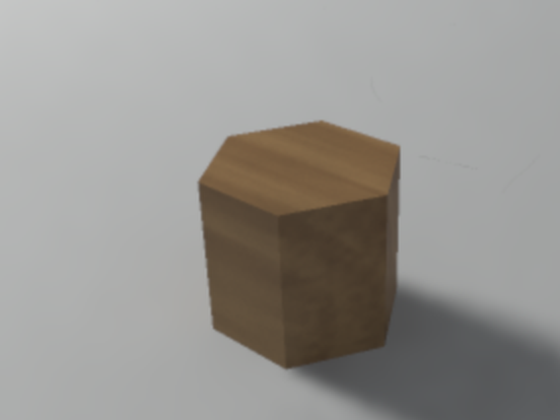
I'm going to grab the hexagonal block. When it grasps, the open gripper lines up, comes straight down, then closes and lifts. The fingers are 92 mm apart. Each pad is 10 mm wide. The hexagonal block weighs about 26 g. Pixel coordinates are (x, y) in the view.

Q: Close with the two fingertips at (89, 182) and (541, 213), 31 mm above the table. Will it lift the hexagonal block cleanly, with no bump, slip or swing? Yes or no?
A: Yes
